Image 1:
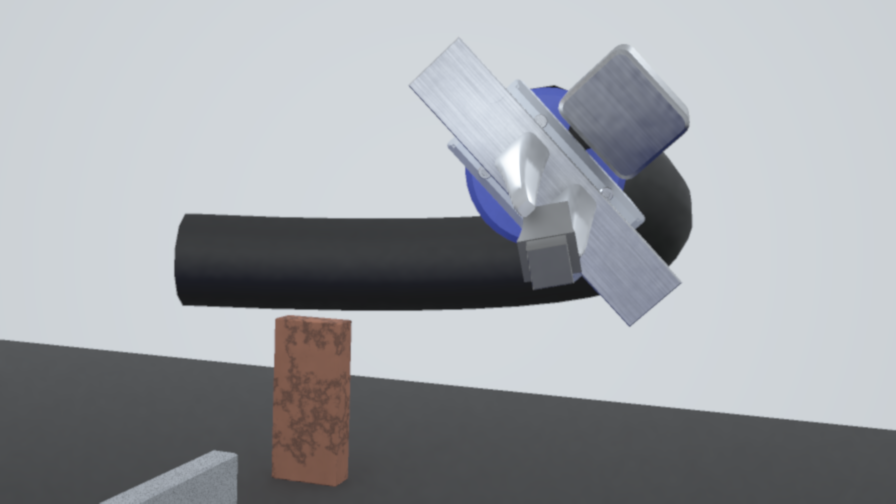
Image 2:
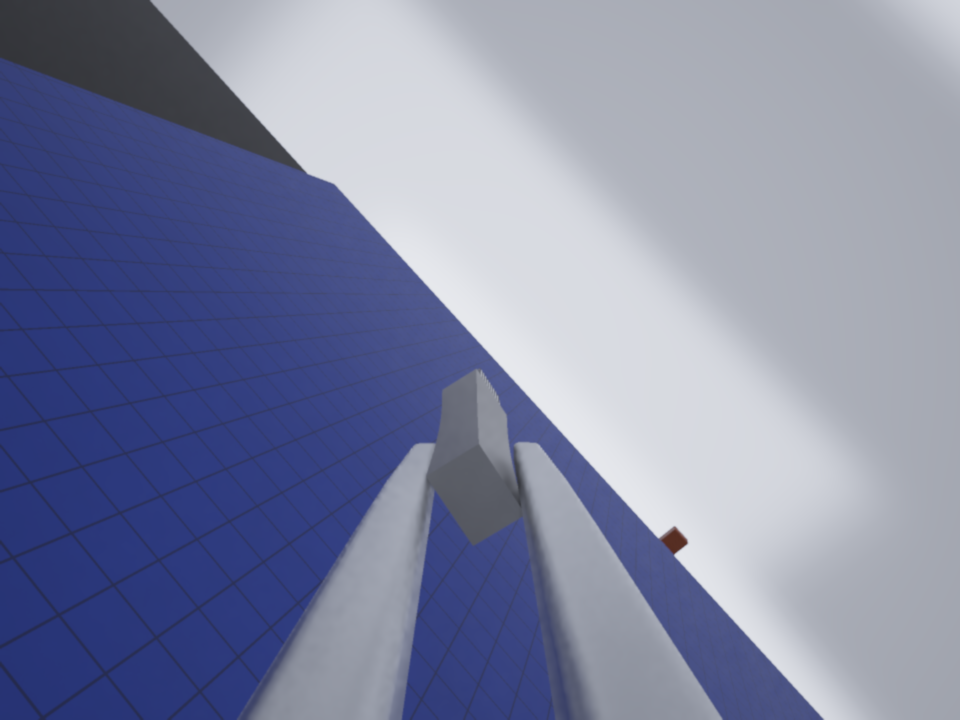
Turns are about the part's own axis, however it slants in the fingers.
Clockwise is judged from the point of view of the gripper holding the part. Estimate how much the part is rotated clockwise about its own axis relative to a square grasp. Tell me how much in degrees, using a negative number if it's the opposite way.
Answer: -32
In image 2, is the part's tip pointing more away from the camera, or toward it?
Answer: Away
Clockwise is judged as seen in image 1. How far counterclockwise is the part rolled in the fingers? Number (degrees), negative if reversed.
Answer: -32
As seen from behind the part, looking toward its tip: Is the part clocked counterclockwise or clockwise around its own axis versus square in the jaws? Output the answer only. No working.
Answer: Counterclockwise
